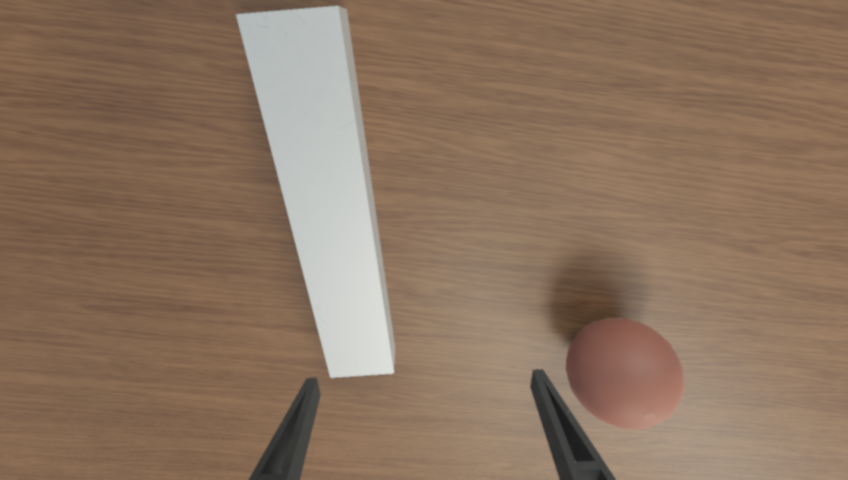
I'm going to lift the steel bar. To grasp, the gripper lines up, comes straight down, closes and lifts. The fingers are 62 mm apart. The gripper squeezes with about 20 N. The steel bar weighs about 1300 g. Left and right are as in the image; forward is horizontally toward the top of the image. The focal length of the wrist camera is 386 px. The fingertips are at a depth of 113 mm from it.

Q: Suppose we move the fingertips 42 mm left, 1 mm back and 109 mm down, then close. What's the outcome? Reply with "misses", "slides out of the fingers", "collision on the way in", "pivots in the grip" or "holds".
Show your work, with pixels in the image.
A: Open fingertips: (284, 227) and (399, 223)
Their height above the table: 8 mm
Way in: clear.
The fingers overlap it by 13 mm from their tips.
Width at the pads: 39 mm
Once gripped, the pads press on it head-on.
Weight: about 1300 g
Center of mass: (337, 226), 1 mm horizontally from the middle of where it's gripped
The pads can hold that.
Answer: holds
